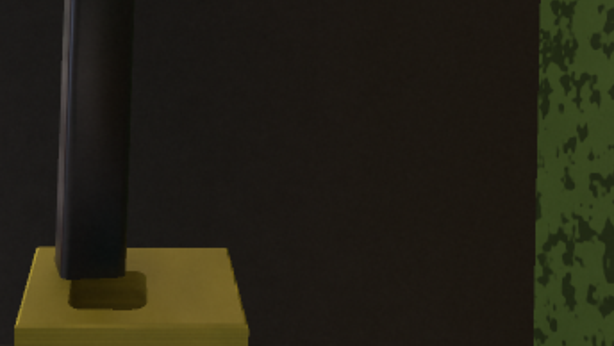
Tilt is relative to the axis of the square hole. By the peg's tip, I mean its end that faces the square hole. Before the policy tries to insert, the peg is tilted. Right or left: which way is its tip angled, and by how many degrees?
Left, 1.9 degrees

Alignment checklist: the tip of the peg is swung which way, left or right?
left

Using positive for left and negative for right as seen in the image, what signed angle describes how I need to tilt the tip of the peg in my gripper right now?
-1.9°

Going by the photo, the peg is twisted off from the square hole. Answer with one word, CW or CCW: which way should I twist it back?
CW

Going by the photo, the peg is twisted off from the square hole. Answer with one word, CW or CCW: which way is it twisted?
CCW

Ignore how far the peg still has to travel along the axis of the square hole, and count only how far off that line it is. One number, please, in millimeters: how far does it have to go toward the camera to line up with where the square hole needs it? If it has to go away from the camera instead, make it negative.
+5 mm

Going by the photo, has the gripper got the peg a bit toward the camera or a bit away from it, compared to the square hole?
A bit away from the camera, 5 mm.

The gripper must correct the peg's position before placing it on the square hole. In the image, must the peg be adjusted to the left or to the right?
To the right

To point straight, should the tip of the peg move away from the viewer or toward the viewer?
away

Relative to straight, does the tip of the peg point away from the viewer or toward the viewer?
toward
